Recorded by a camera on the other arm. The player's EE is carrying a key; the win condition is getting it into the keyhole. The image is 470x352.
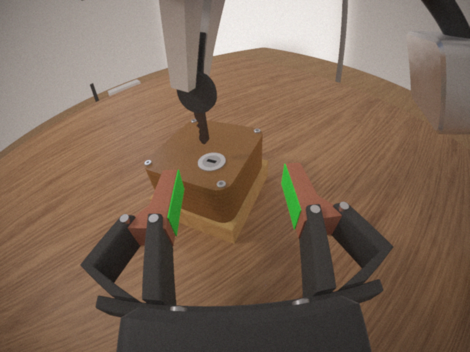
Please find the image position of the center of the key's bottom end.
(204, 143)

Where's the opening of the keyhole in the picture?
(211, 161)

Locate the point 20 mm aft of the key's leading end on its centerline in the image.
(199, 115)

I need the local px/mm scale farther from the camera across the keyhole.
0.9

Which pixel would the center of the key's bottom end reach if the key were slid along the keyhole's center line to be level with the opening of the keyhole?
(207, 159)

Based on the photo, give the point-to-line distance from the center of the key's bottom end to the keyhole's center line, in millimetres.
3.3
